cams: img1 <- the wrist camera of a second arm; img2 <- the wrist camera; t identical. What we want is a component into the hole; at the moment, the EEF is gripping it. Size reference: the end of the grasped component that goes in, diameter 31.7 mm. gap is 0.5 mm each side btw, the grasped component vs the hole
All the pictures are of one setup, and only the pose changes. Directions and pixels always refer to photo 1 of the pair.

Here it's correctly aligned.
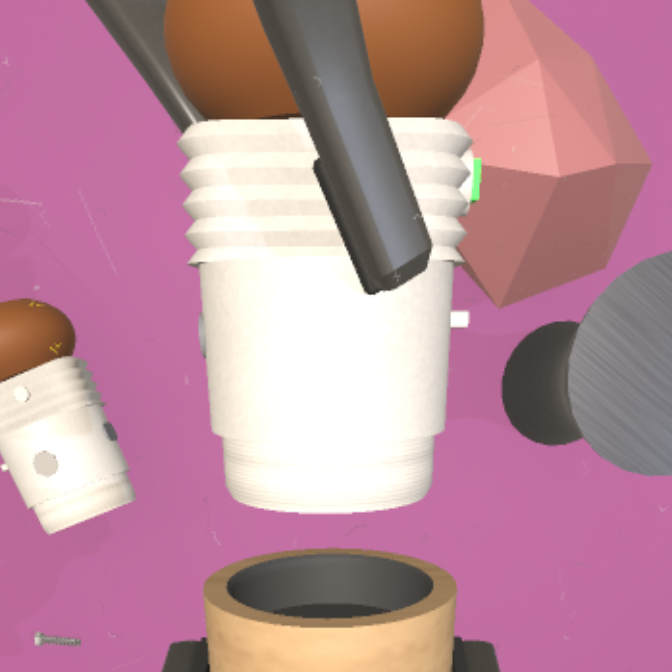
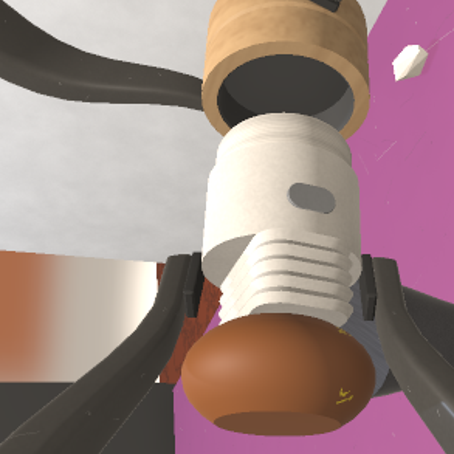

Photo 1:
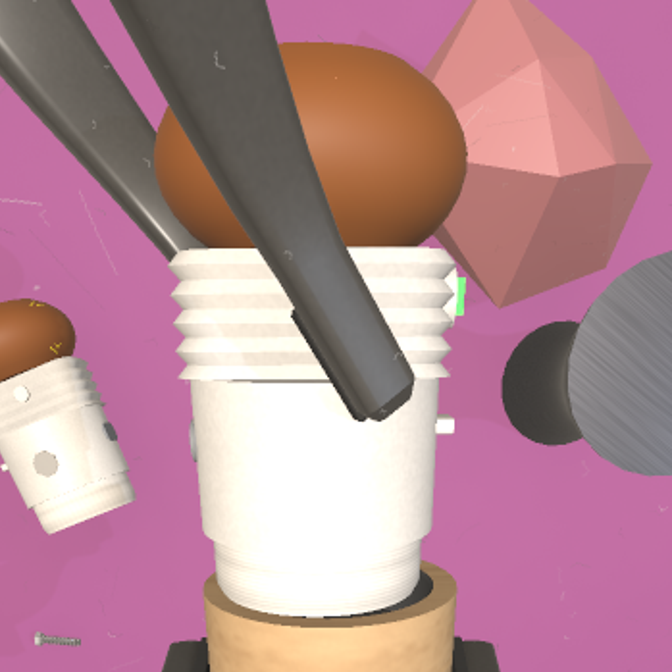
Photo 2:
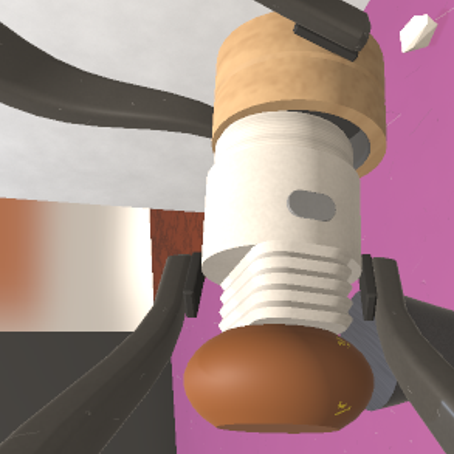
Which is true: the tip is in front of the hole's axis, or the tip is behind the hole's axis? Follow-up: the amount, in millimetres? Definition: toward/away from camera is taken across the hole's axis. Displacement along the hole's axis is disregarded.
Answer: in front, 4.3 mm

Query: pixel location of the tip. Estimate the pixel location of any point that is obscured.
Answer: [318, 583]

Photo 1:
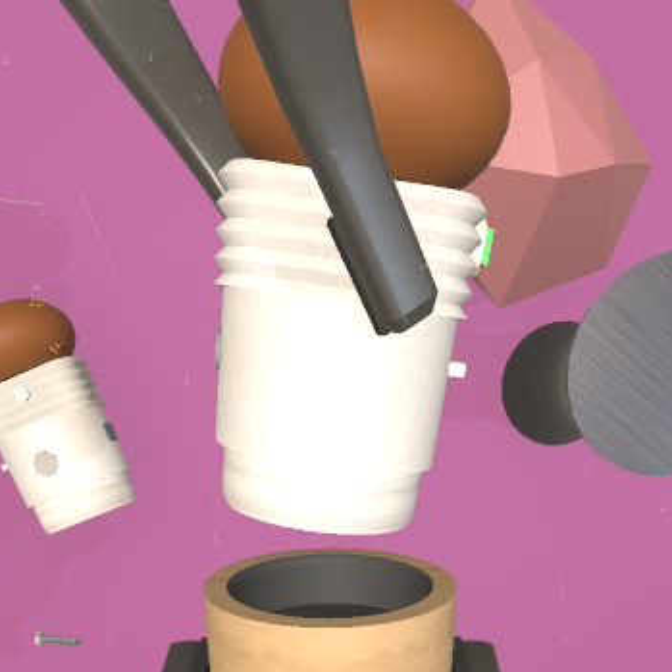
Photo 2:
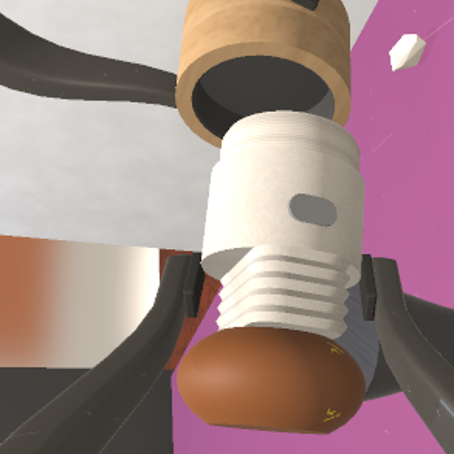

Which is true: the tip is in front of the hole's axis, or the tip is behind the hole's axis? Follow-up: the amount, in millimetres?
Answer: behind, 6.6 mm

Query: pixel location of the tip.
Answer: [317, 508]

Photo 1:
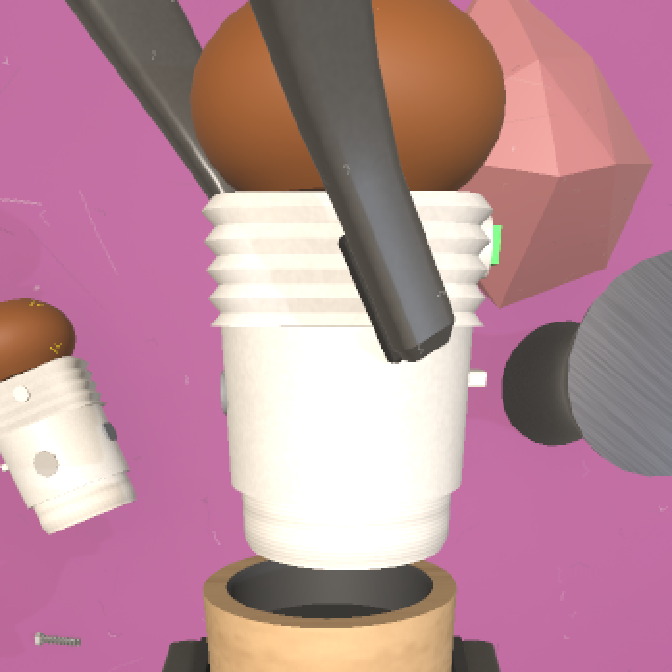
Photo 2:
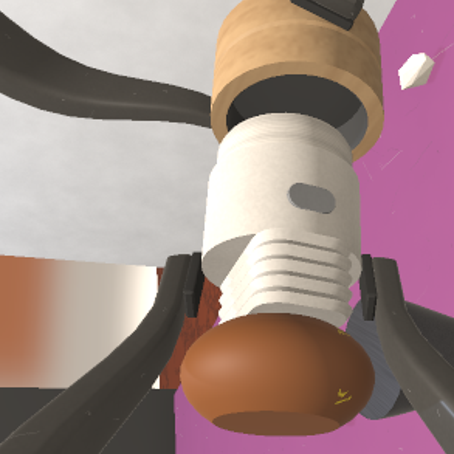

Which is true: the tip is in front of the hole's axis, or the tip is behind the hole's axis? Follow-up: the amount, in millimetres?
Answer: in front, 1.9 mm

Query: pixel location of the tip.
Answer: [345, 541]
